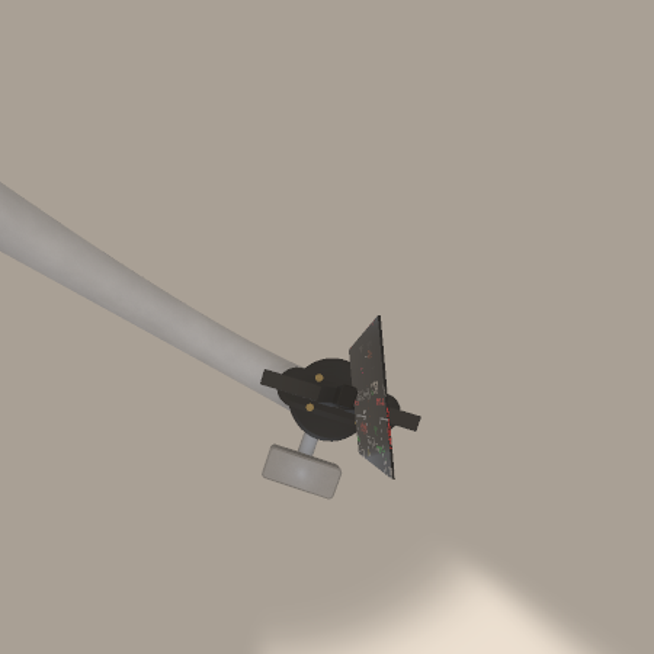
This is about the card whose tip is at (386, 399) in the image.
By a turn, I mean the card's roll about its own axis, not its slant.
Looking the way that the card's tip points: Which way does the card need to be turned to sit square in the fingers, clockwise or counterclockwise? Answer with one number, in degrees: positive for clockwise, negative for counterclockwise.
-24

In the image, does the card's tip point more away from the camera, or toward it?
toward
